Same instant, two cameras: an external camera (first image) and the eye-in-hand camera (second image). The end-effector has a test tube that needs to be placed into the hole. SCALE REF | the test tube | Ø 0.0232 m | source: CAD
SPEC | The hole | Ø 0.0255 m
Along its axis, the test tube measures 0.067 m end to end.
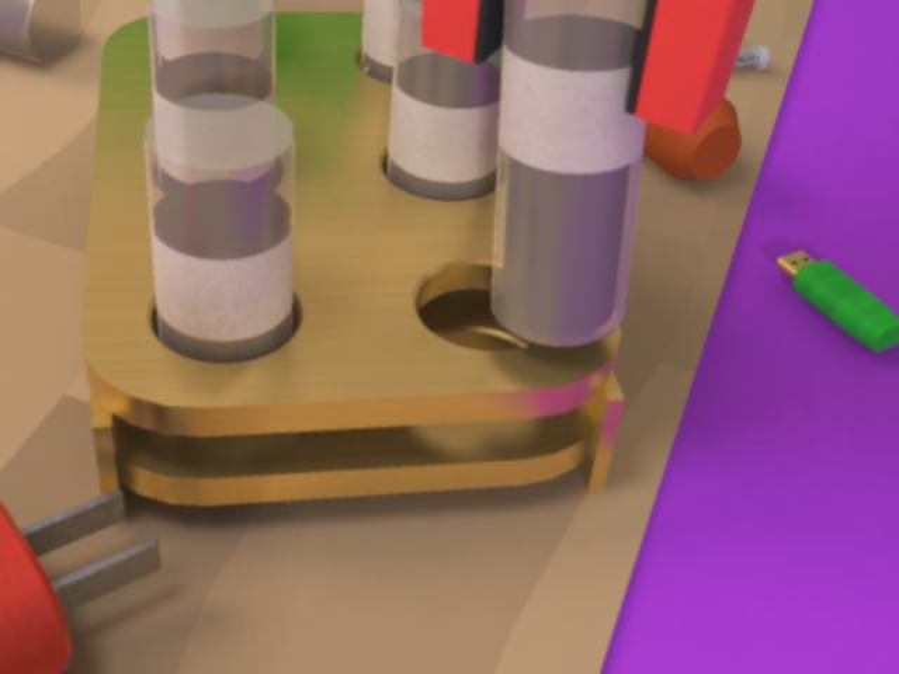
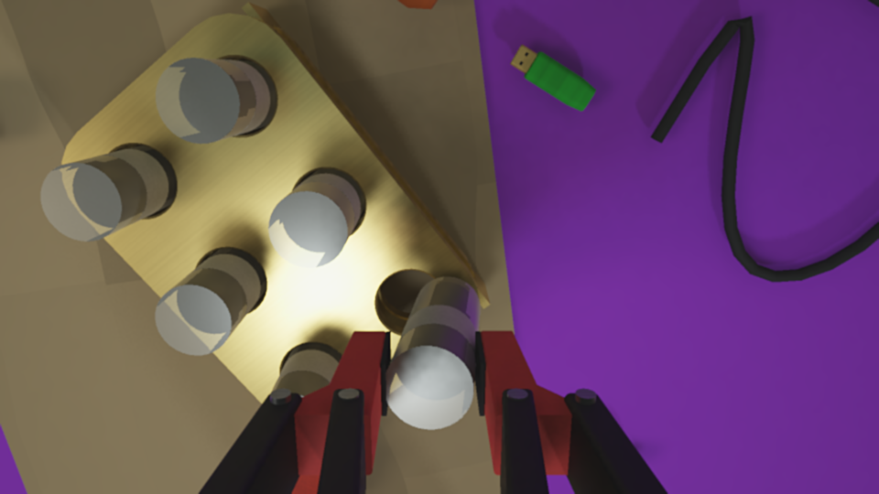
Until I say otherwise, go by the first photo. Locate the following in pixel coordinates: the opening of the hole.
x=485, y=303
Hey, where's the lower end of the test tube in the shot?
x=556, y=312
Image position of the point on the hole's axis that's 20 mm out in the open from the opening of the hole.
x=497, y=211
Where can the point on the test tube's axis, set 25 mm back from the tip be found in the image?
x=567, y=185
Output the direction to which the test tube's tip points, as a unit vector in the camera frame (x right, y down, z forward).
[-0.02, 0.82, 0.57]
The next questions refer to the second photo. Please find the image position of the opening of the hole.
x=410, y=303
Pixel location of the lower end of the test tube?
x=448, y=306
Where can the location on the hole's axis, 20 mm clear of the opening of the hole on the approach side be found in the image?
x=408, y=324
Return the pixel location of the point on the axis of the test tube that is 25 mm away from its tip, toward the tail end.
x=442, y=331
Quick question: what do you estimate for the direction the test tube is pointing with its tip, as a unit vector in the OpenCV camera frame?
[0.10, -0.23, 0.97]
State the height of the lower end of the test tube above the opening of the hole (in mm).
3.9
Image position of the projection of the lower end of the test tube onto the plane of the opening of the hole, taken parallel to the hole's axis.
x=447, y=303
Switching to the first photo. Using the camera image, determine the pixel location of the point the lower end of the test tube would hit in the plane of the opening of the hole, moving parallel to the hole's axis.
x=553, y=329
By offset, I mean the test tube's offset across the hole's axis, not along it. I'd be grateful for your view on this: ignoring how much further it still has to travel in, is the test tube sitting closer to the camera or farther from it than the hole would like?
closer
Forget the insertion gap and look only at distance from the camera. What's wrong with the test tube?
Too close to the camera.
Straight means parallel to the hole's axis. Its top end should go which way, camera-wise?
Toward the camera.
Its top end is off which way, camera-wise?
Away from the camera.
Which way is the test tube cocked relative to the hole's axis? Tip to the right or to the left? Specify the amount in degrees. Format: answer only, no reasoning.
5 degrees right
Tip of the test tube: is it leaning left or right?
Right.
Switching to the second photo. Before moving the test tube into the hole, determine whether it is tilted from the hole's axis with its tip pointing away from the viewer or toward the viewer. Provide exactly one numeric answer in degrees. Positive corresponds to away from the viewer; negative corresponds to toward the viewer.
2
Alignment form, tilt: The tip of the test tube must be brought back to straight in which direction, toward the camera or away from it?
The tip must be brought back 2° toward the camera.
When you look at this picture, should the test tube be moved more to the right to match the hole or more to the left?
left
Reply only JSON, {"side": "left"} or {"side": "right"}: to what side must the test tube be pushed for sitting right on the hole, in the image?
{"side": "left"}
